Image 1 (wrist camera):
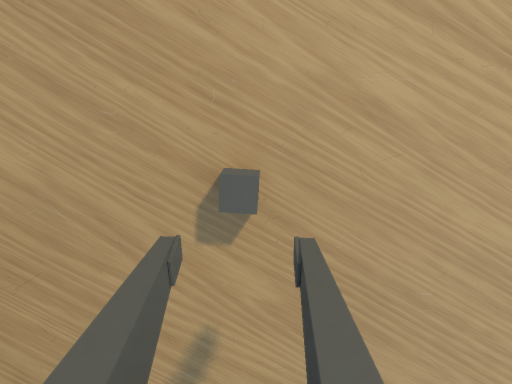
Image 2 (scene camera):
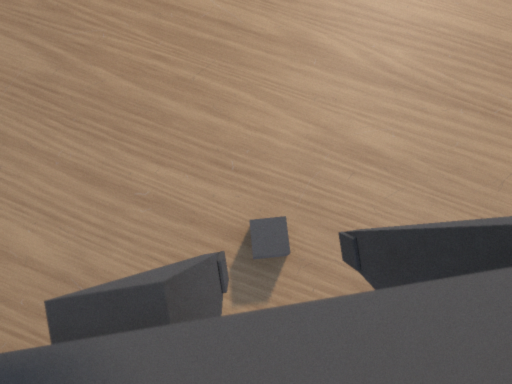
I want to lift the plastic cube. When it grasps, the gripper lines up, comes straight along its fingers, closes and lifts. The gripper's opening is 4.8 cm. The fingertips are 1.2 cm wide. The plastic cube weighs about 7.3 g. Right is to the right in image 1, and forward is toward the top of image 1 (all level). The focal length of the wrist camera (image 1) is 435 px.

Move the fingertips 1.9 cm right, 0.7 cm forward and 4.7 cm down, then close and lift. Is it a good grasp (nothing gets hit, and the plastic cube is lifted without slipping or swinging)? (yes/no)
no
